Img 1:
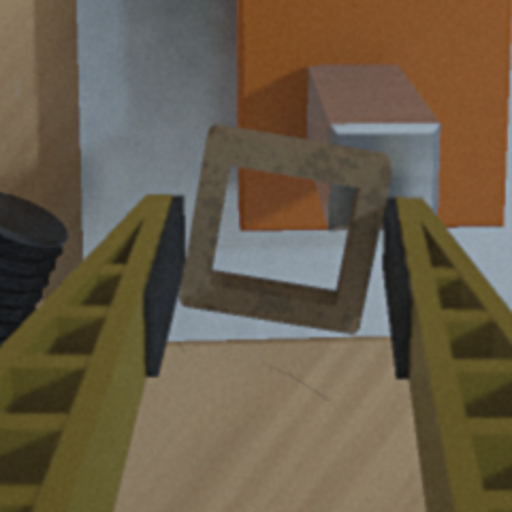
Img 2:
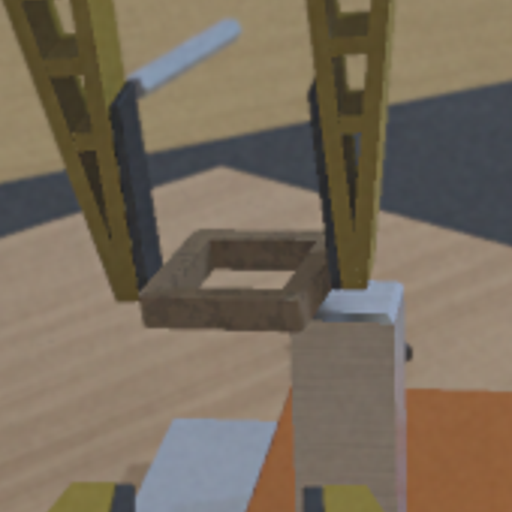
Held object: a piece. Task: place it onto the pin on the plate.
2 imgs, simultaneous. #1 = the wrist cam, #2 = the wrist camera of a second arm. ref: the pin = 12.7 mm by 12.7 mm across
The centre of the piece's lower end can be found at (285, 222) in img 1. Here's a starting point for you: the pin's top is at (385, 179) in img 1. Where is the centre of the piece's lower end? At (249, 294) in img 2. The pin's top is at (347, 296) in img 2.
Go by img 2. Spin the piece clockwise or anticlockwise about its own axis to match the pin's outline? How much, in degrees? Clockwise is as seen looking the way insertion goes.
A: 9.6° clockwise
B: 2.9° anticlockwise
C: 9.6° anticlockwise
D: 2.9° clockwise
C

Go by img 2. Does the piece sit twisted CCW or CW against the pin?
It sits twisted 9.6° CW.

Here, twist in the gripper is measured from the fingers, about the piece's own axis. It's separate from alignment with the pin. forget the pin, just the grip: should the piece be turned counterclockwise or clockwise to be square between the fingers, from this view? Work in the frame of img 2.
counterclockwise

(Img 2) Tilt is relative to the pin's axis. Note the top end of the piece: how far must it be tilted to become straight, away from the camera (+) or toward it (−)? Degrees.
2.8°

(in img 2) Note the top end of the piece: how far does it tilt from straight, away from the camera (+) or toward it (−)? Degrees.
-2.8°

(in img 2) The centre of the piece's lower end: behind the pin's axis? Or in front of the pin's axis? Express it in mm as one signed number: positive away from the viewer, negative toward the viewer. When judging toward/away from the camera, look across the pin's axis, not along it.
-2.5

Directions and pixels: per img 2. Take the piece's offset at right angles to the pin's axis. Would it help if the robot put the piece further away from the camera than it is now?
Yes

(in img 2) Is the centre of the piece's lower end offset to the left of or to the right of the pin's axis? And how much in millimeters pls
12.0 mm left

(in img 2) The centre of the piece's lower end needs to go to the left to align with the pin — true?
no
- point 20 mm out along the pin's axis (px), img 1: (412, 238)
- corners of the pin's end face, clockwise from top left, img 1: (338, 133), (433, 132), (431, 224), (337, 226)
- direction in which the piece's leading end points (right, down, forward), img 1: [0.00, -0.24, 0.97]
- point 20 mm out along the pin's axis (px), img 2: (343, 140)
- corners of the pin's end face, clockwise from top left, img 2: (309, 279), (396, 281), (387, 313), (297, 311)
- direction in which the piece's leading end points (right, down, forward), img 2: [0.12, 0.92, 0.38]
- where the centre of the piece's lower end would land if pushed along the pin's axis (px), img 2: (249, 306)
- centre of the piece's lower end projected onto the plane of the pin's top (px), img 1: (284, 217)
